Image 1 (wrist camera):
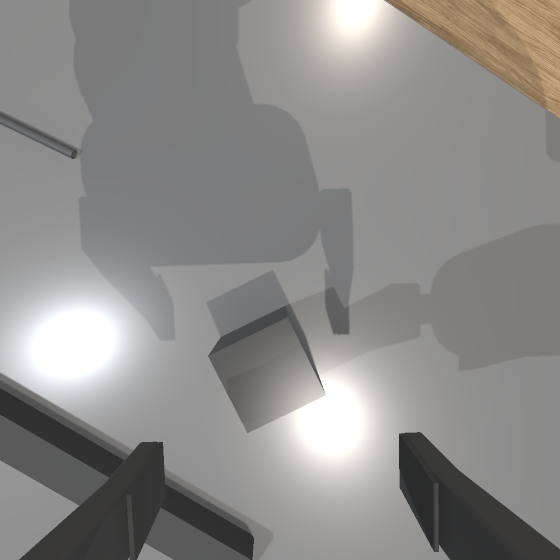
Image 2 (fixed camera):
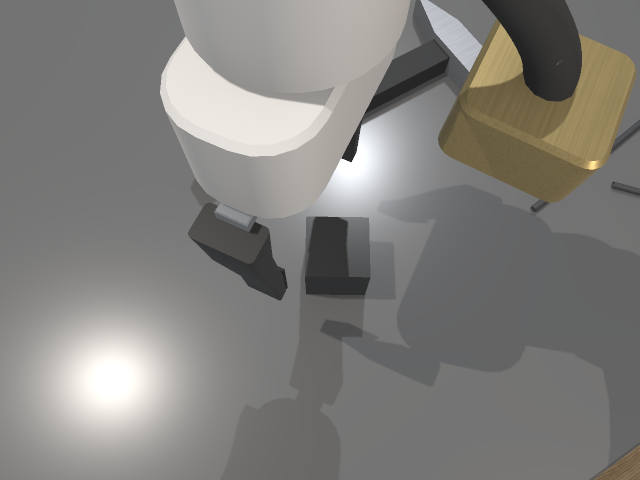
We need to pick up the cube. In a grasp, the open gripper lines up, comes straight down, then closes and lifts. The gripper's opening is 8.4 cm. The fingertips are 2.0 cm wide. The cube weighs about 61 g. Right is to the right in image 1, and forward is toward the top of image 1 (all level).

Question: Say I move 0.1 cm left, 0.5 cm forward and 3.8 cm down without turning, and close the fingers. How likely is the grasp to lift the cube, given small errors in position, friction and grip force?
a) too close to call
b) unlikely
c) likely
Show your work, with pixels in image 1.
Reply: Open fingertips: (187, 412) and (370, 405)
Their height above the table: 4.4 cm
Way in: clear.
Between the pads: nothing. They close 0.3 cm short of it.
Answer: b

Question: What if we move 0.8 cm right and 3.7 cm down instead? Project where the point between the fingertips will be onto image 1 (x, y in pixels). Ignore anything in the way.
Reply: (297, 420)
